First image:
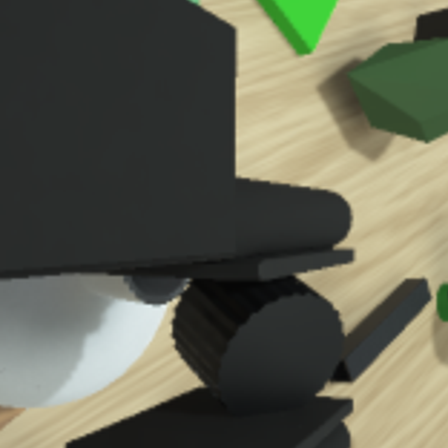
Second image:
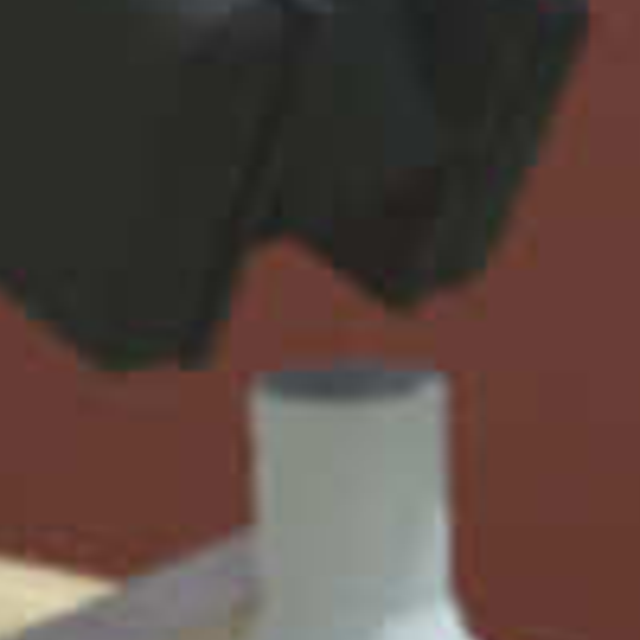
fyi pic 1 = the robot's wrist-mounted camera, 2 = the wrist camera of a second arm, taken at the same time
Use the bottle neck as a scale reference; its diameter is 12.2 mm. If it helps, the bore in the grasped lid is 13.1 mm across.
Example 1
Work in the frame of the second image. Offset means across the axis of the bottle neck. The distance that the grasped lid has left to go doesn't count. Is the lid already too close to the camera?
Yes
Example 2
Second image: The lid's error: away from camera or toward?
Toward the camera.
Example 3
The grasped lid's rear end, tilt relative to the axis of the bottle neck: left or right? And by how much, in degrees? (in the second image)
19 degrees left
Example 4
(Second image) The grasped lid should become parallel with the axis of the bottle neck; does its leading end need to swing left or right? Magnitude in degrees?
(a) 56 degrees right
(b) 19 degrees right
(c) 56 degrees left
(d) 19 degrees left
d
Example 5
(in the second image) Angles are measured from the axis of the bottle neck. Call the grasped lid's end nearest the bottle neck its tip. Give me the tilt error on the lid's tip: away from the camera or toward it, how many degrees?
Away from the camera, 12°
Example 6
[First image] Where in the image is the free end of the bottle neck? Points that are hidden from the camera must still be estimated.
(158, 262)
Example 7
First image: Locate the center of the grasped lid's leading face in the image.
(233, 313)
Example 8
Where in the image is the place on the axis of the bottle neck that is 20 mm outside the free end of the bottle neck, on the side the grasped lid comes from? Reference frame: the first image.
(250, 269)
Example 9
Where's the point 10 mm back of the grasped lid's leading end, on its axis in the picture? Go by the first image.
(273, 351)
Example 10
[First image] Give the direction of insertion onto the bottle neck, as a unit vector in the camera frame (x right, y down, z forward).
[-0.67, 0.04, 0.74]
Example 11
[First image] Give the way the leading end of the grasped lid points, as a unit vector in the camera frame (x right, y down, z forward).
[-0.53, -0.32, 0.79]
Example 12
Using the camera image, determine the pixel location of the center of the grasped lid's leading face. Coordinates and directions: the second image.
(310, 180)
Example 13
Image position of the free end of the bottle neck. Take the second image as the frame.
(347, 381)
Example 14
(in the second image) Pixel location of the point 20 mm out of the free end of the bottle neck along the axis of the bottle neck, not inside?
(336, 60)
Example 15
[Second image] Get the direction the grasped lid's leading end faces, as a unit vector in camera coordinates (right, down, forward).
[0.34, 0.82, 0.46]
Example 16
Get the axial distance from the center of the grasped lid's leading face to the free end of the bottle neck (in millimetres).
13.5
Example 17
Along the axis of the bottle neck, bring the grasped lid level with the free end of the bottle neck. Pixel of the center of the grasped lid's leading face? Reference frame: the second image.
(318, 403)
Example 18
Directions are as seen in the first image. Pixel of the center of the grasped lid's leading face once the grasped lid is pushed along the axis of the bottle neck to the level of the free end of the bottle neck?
(173, 305)
